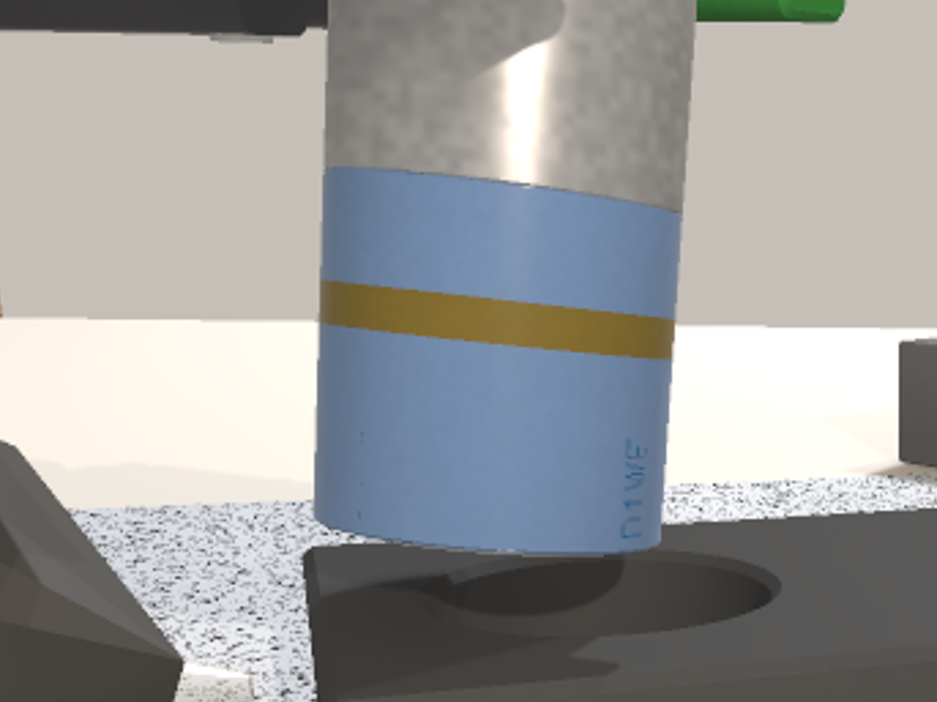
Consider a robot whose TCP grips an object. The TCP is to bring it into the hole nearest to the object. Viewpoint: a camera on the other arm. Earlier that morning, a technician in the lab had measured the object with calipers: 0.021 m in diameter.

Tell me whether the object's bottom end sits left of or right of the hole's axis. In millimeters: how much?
6.7 mm left
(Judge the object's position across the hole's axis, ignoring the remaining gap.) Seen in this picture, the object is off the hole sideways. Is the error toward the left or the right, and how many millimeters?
Toward the left, 6.7 mm
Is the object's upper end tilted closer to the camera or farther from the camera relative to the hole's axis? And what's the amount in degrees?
5.1° farther
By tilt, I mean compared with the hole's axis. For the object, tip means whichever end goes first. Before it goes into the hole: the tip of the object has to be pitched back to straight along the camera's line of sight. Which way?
Away from the lens
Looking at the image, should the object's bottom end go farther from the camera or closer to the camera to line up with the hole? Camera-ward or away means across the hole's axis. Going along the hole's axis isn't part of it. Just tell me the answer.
farther
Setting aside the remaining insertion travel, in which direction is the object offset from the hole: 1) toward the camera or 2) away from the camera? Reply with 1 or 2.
1
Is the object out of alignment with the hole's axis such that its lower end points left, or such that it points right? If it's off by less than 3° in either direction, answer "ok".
left
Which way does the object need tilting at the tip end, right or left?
Right
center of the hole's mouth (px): (603, 588)
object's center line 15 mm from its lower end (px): (503, 293)
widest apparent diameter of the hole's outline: 344 px
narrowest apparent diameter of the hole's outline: 81 px
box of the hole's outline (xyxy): [426, 551, 770, 633]
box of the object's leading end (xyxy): [314, 510, 659, 558]
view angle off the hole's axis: 76.0°
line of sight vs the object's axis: 82.8°
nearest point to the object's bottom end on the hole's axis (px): (599, 525)
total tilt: 8.2°
